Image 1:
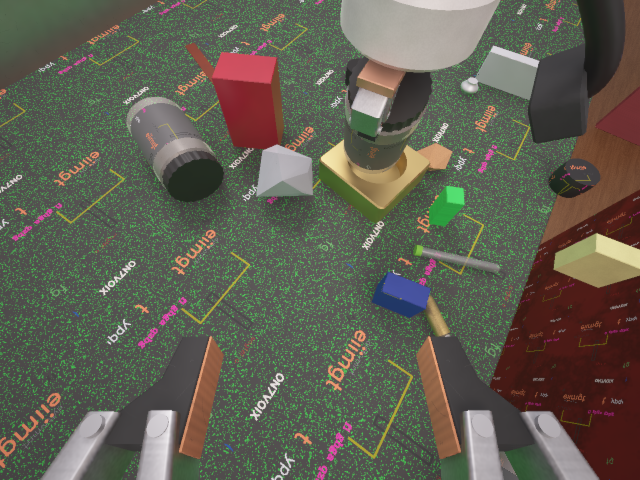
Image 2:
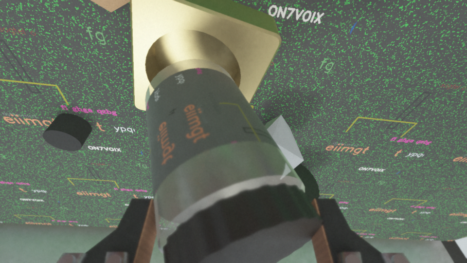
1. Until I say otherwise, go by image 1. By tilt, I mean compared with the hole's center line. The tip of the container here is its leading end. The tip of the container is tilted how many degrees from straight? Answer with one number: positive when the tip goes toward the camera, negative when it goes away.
-20°
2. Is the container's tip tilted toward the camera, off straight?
No.
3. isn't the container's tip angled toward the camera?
no
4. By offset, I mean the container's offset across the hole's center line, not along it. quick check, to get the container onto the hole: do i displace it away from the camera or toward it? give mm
toward the camera, 1.3 mm
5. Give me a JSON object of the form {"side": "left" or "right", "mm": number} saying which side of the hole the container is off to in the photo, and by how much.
{"side": "left", "mm": 8.4}
